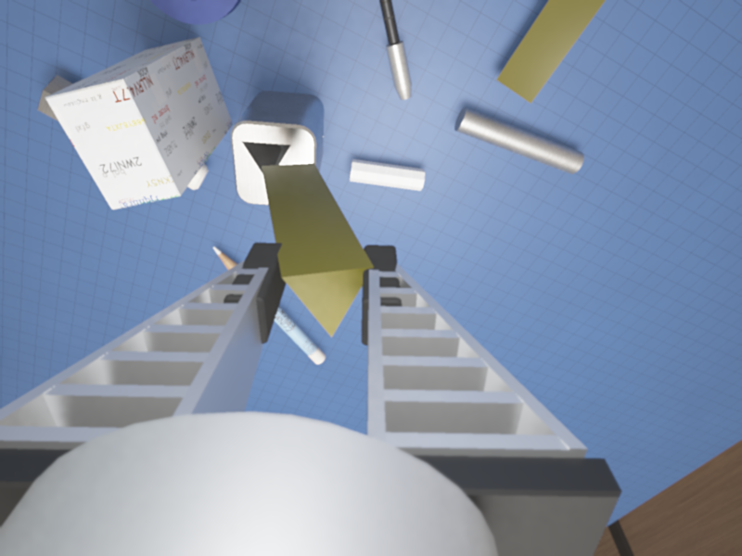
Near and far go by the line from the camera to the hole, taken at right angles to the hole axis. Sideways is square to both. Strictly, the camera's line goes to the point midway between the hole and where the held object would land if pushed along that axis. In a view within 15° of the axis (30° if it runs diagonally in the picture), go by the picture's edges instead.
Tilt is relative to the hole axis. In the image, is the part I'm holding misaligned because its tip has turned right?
No
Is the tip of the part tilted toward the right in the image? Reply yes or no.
no
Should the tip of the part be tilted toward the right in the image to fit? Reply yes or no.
yes
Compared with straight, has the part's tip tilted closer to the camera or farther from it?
Farther from the camera.
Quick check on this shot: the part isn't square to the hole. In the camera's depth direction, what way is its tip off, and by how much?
Away from the camera, 12°
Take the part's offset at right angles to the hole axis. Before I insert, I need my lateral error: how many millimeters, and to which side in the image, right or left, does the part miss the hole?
13.3 mm, right
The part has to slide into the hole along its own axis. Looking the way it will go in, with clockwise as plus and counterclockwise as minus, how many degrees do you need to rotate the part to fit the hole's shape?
+4°
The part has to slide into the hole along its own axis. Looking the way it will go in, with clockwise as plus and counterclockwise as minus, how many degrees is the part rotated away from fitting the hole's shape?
-4°
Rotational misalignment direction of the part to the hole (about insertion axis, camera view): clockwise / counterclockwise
counterclockwise
